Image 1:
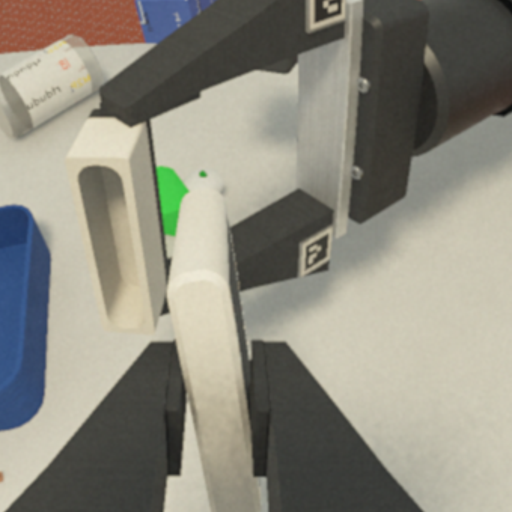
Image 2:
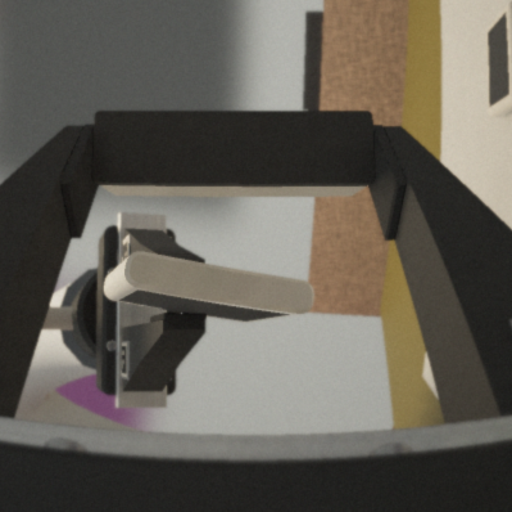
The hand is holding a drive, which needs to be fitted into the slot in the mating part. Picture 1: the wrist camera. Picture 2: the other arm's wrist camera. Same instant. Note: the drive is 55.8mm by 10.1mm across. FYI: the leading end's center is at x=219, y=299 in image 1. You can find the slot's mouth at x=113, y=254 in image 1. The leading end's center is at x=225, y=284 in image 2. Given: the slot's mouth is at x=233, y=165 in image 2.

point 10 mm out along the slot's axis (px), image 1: x=104, y=280
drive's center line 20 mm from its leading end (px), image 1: x=219, y=339
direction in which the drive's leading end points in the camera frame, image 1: [0.09, -0.47, 0.88]
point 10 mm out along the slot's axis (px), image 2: x=233, y=171
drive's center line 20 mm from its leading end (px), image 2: x=204, y=291
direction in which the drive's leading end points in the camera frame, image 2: [0.27, -0.36, -0.89]
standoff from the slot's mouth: 15.8 mm
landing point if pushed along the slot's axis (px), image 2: x=224, y=286
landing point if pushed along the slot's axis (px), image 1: x=228, y=255

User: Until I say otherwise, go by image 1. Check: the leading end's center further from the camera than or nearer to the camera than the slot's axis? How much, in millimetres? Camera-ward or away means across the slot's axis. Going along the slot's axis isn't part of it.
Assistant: 10.8 mm nearer

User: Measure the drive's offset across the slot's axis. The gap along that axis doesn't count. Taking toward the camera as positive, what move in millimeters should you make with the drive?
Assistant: -10.8 mm

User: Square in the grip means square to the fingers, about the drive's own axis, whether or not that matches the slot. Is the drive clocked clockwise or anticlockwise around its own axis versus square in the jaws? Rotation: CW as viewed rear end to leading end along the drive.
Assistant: anticlockwise

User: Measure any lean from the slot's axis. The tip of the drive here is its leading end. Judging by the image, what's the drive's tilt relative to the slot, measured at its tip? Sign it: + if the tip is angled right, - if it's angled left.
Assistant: -2°

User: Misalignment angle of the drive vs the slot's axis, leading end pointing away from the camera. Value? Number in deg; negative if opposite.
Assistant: 21

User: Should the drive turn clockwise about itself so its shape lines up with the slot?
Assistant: yes
